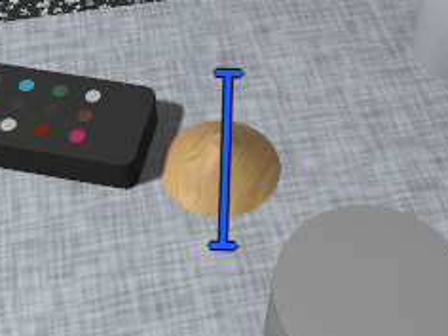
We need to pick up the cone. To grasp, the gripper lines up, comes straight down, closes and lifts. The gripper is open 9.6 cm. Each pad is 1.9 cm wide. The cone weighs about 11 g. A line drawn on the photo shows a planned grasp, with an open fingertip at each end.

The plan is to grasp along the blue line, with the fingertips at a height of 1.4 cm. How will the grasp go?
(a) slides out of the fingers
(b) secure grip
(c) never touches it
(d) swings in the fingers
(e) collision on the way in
a
